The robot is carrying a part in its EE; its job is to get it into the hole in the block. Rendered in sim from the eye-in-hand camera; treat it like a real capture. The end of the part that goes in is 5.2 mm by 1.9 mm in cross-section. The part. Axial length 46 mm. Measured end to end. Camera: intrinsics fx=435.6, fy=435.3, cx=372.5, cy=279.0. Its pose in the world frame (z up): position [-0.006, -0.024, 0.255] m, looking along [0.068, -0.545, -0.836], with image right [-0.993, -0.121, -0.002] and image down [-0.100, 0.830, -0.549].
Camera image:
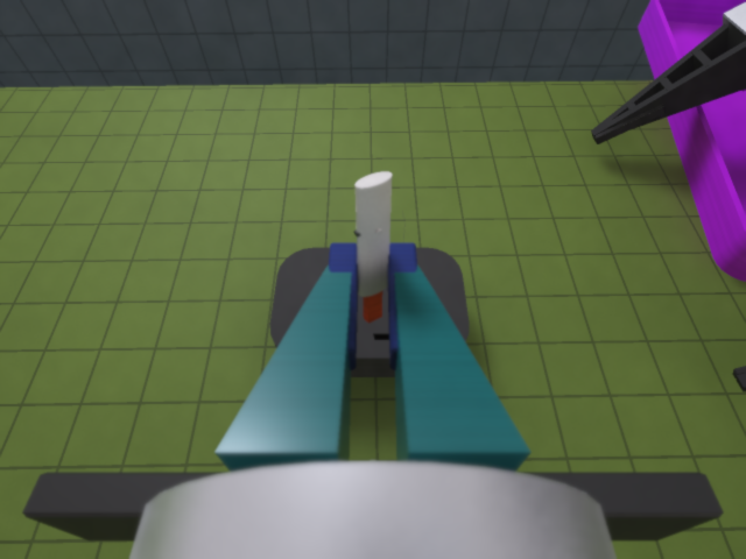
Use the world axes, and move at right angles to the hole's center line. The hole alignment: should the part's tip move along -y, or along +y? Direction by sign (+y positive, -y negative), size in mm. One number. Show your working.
Move right ≈ 2.5 mm, along [-0.99, -0.10, 0.00]
Move farther from the camera ≈ 2.5 mm, along [0.10, -0.99, 0.00]
y: 2.5 × -0.1 + 2.5 × -0.99 = -2.7 mm
=> -2.7
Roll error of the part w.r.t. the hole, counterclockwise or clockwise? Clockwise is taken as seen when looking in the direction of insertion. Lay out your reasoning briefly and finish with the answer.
Across its tip, its midline runs from (365, 321) to (381, 314)
Matched to the hole, that would run from (364, 317) to (382, 317)
So it's rolled about 31° counterclockwise
=> counterclockwise
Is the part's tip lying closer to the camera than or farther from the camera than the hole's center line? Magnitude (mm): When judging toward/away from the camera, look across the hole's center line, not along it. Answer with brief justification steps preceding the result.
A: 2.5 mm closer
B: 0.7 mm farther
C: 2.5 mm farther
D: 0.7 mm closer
Tip at (373, 317), hole at (381, 336)
Gap along the axis ≈ 16.7 mm
Pushed straight in, it lands at (373, 344)
Its miss has a component of 7.5 px closer to the camera
Scale that way ≈ 2.99 px/mm
Offset = 7.5 / 2.99 = 2.5 mm
=> A
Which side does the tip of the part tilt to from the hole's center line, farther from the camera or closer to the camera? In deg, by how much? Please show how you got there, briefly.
If it were straight, the part would be seen about 28° from end-on
It's seen about 35° from end-on
Its tail end leans 35 - 28 = 7° farther from the camera, so its tip points closer to the camera
=> 7° closer
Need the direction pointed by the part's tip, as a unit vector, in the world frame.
[-0.01, 0.12, -0.99]
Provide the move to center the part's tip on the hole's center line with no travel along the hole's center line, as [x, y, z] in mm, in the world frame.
[-2.2, -2.7, 0.0]
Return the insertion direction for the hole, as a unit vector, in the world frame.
[0.00, 0.00, -1.00]
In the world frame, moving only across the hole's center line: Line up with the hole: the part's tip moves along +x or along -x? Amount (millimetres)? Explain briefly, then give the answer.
Move right ≈ 2.5 mm, along [-0.99, -0.10, 0.00]
Move farther from the camera ≈ 2.5 mm, along [0.10, -0.99, 0.00]
x: 2.5 × -0.99 + 2.5 × 0.1 = -2.2 mm
=> 2.2 mm -x
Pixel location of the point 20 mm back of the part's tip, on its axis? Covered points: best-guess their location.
(373, 268)
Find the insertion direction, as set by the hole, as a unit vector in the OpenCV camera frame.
[0.00, 0.55, 0.84]
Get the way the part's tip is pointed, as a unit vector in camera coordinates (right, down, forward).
[0.00, 0.65, 0.76]
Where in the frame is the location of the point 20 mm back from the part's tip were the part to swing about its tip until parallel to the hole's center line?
(373, 277)
